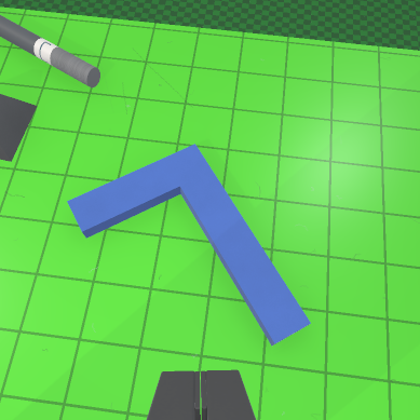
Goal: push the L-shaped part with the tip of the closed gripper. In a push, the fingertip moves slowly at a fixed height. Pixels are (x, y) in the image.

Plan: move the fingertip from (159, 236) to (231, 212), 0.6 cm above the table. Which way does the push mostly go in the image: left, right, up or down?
right

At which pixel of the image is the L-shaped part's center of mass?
(195, 224)

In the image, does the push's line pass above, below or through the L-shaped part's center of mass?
Through it

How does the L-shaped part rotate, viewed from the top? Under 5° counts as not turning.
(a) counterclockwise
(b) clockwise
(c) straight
c
